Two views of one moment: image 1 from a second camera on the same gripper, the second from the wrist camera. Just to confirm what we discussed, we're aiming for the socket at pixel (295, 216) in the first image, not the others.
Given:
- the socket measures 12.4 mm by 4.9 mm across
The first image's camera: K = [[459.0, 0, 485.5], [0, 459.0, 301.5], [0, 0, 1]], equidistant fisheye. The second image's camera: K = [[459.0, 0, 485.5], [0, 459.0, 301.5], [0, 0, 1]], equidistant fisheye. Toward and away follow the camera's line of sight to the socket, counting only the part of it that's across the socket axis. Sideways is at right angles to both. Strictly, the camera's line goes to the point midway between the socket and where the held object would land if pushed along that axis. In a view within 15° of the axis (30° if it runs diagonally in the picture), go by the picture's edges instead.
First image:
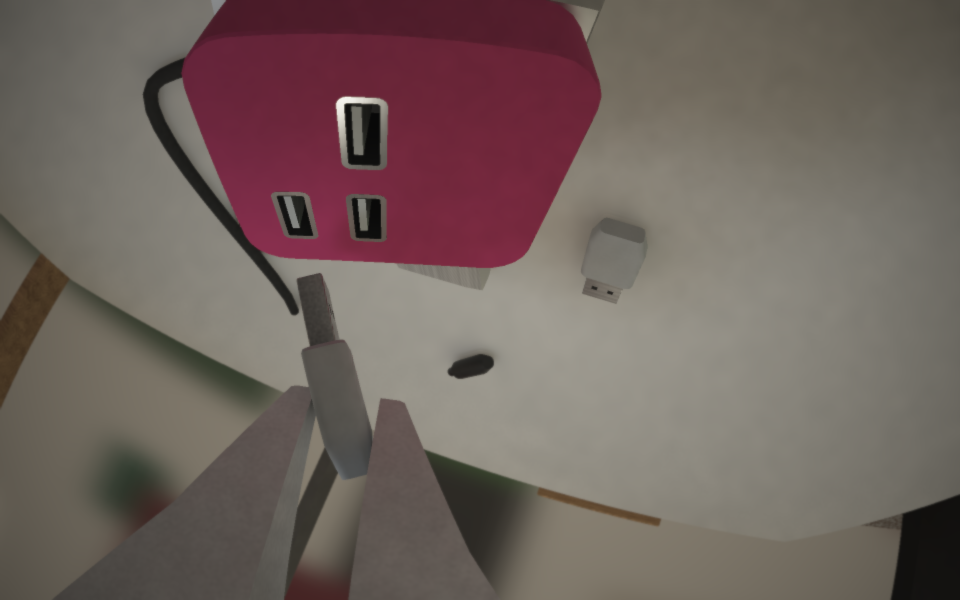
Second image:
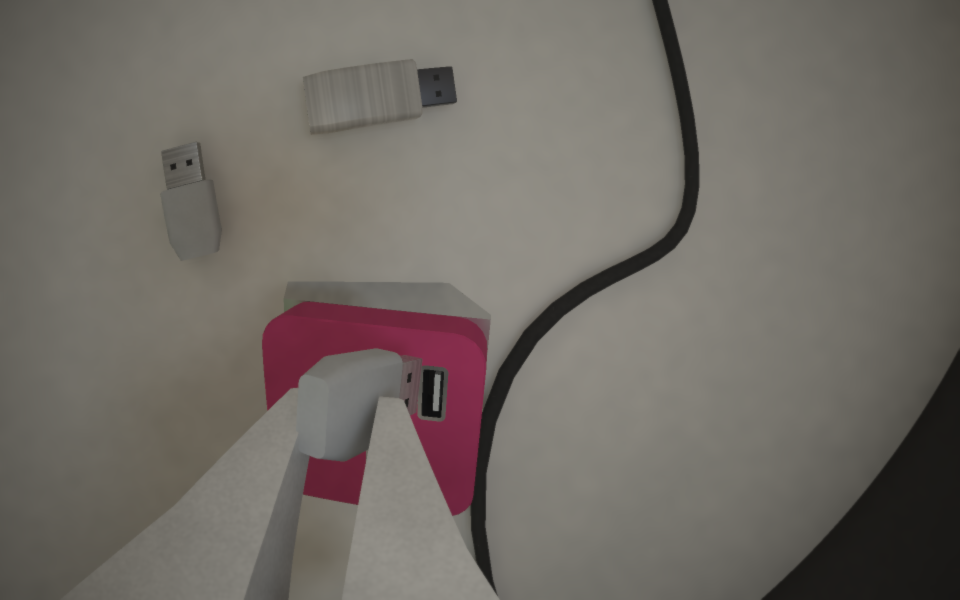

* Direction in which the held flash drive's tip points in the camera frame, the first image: [-0.27, -0.95, 0.16]
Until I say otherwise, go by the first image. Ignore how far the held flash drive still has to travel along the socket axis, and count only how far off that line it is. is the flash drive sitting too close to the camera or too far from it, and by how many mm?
too far from the camera, 5.4 mm
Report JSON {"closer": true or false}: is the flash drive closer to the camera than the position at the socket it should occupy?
{"closer": false}
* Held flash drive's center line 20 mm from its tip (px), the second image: [360, 401]
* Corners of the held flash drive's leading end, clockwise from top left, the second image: [404, 354], [423, 358], [416, 413], [398, 408]
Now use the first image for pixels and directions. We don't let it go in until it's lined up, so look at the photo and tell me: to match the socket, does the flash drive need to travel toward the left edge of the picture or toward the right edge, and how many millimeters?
Toward the left edge, 5.4 mm
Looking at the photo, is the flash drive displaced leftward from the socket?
No
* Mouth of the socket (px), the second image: [432, 394]
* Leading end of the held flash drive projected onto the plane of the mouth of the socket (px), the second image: [417, 366]
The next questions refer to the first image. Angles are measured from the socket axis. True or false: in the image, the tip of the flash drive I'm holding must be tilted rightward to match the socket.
True
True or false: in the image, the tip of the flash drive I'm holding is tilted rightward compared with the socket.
False
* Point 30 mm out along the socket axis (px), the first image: [268, 382]
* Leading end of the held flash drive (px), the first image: [313, 284]
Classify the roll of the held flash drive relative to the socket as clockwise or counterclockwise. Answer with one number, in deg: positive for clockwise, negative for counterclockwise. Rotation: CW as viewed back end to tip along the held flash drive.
+0.7
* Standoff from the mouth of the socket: 9.9 mm
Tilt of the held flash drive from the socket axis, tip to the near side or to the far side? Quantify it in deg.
Near side, 8.0 degrees
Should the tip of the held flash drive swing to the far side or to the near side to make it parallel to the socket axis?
Far side
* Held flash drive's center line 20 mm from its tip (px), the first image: [338, 394]
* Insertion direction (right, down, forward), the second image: [0.02, -0.24, 0.97]
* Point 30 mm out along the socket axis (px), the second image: [411, 464]
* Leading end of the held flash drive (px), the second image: [410, 383]
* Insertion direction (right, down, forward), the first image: [-0.03, -0.91, 0.42]
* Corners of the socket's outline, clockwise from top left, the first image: [276, 195], [303, 195], [313, 236], [289, 235]
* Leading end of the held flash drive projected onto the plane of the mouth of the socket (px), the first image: [320, 237]
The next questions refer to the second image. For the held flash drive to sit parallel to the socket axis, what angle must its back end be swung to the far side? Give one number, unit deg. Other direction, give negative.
+7.7
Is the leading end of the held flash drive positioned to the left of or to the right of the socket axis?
Left
